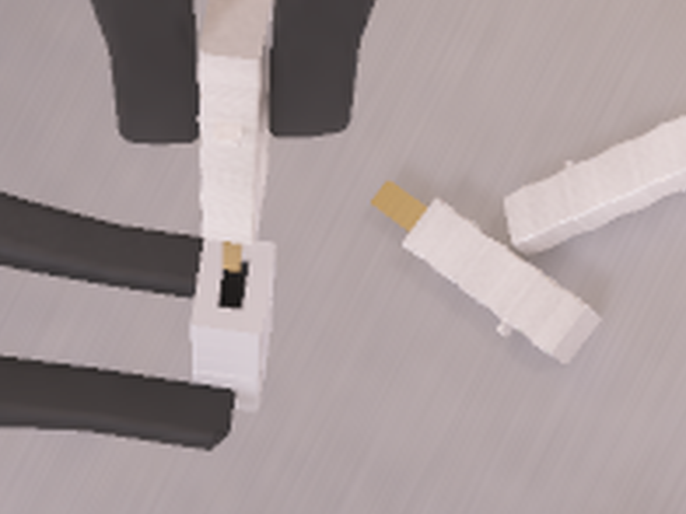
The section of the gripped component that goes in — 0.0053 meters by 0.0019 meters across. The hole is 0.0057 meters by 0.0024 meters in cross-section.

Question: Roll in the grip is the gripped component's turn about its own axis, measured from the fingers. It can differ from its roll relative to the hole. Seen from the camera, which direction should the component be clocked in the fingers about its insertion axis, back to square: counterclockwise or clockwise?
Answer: counterclockwise
